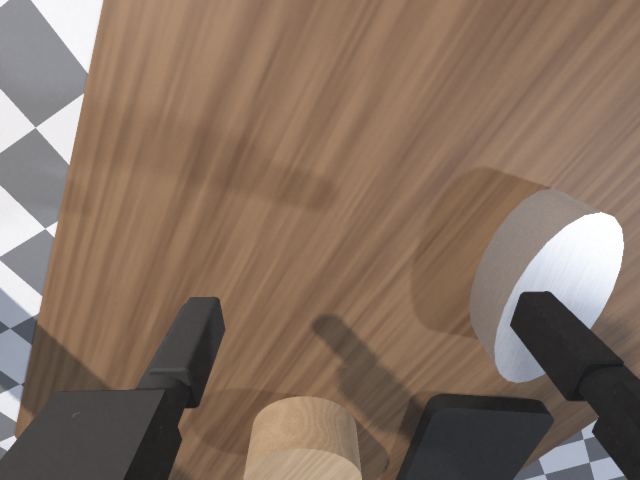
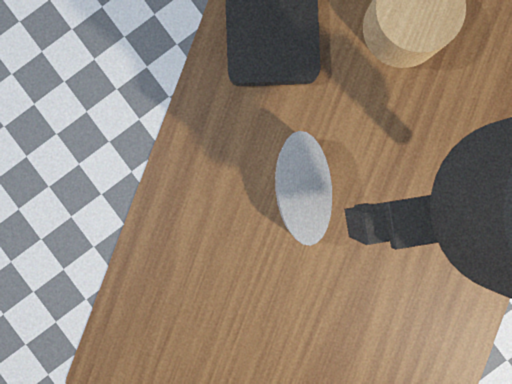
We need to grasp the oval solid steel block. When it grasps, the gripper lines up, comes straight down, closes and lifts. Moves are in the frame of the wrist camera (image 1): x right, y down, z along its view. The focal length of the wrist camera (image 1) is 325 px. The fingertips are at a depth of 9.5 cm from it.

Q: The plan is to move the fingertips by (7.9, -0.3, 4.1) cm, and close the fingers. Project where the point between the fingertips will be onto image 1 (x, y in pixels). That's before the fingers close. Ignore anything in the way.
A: (543, 281)

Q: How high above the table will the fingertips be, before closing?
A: 1.3 cm

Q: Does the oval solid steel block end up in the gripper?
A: Yes

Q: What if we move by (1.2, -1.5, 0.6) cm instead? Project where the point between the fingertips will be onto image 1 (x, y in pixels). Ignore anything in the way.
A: (404, 259)

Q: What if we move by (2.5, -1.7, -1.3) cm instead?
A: (475, 254)

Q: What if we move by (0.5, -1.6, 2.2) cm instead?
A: (372, 253)

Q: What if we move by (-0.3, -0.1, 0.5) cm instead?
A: (355, 303)

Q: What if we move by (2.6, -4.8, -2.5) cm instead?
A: (507, 114)

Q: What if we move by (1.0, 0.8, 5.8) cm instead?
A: (372, 301)

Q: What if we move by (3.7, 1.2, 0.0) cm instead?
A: (495, 352)

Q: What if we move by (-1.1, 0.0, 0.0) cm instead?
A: (329, 311)
